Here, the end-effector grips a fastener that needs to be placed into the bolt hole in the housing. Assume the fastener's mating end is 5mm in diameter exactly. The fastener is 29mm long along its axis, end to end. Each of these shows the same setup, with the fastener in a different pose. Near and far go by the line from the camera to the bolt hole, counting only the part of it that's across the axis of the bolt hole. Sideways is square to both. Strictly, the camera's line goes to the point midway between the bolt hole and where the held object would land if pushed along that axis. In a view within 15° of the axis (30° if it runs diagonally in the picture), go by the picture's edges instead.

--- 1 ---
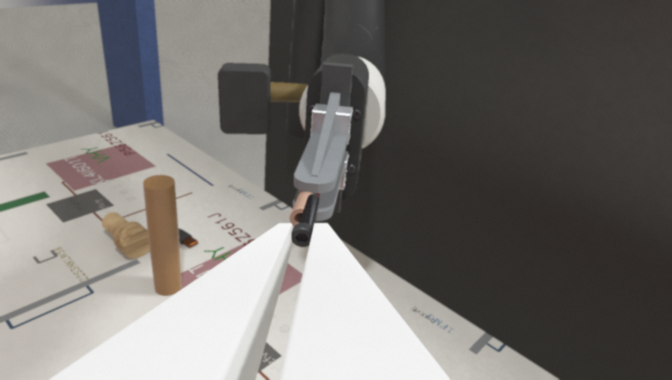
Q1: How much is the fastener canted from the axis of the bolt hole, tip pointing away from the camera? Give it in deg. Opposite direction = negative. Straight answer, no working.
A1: -2
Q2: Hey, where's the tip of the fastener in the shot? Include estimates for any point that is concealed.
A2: [313, 199]
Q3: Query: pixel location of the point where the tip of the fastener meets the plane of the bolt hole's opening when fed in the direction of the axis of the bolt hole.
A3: [314, 197]
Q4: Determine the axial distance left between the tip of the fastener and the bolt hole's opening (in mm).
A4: 2 mm

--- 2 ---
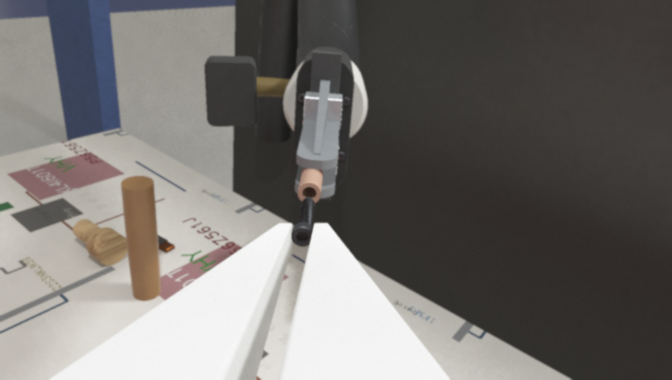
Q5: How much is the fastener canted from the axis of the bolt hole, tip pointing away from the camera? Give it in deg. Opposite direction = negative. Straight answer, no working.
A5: 0
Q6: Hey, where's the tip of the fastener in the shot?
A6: [308, 202]
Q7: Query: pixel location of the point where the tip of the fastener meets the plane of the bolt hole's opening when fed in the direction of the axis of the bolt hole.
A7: [309, 193]
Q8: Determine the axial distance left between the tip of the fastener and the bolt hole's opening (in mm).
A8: 9 mm

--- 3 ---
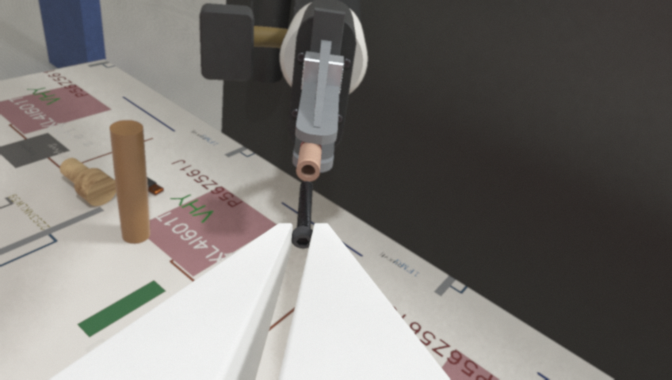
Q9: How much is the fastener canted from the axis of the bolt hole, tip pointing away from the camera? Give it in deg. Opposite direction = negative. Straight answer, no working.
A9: -12
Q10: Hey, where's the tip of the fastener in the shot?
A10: [306, 185]
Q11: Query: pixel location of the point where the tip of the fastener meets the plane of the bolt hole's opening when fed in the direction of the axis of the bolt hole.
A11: [308, 171]
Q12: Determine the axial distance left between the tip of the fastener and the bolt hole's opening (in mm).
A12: 12 mm

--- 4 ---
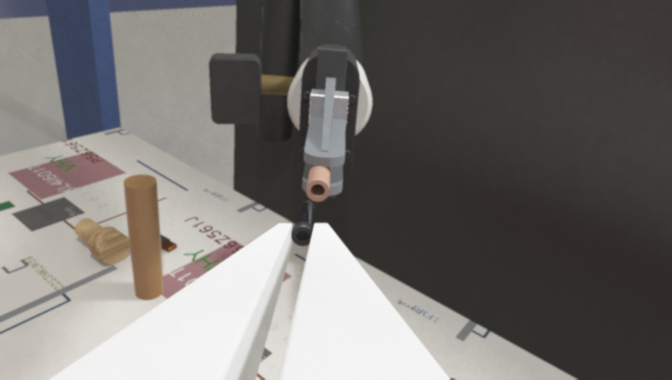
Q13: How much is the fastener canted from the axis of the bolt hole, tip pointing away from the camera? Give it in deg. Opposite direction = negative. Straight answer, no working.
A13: 4
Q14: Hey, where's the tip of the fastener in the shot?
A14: [307, 206]
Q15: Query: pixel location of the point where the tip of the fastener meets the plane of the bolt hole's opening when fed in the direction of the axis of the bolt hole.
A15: [309, 198]
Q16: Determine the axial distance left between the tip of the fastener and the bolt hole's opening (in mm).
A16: 8 mm

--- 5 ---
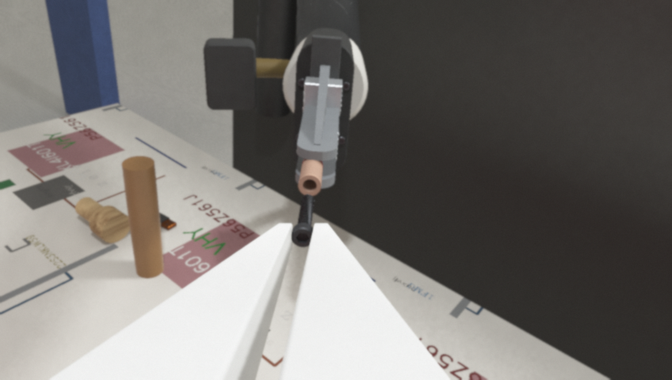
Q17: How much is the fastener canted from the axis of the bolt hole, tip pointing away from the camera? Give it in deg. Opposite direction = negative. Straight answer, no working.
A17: 0
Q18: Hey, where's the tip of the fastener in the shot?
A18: [307, 199]
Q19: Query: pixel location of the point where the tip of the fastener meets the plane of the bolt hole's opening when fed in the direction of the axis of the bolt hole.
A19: [309, 185]
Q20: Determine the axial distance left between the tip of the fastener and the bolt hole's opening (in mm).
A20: 13 mm

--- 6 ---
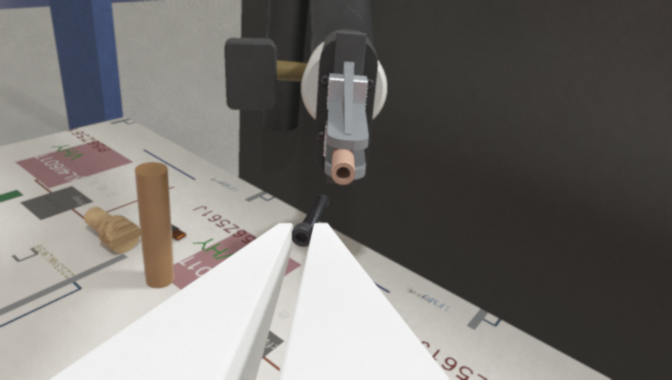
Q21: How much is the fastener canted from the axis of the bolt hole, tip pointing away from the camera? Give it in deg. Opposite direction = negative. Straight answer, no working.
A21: -3
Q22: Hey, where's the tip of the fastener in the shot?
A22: [322, 200]
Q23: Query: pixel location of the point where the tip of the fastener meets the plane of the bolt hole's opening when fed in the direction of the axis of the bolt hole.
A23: [323, 191]
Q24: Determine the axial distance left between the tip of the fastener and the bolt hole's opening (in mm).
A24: 9 mm

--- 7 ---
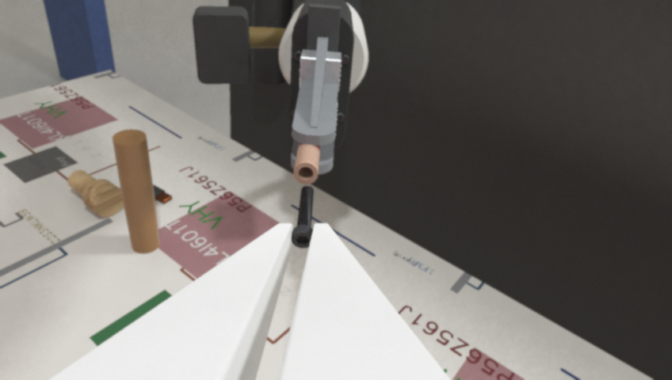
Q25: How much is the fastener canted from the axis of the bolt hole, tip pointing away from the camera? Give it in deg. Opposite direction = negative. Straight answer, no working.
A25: -6
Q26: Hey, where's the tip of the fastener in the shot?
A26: [307, 190]
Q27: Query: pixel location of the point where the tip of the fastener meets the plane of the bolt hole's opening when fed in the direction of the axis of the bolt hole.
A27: [307, 186]
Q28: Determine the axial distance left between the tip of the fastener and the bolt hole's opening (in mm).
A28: 3 mm

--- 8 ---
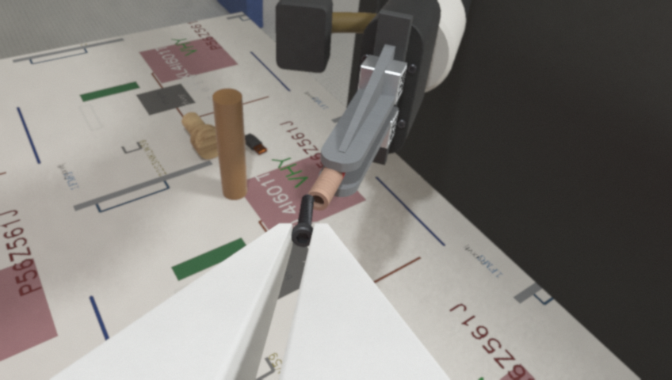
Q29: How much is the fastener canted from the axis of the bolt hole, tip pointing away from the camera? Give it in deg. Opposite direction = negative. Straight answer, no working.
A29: 18
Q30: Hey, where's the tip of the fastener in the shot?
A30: [307, 199]
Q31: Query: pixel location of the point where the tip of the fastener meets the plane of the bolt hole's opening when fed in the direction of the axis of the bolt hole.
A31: [312, 192]
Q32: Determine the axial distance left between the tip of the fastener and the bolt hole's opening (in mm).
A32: 5 mm
